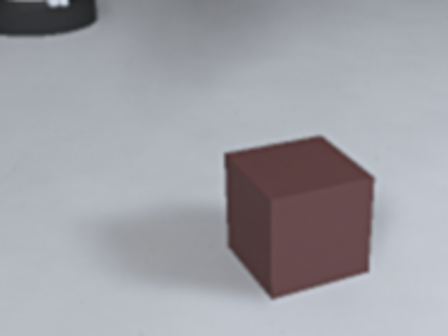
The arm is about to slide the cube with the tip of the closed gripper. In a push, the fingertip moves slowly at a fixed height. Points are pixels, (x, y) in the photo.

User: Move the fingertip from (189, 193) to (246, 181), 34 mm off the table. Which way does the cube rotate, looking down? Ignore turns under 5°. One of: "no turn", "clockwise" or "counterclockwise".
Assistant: clockwise
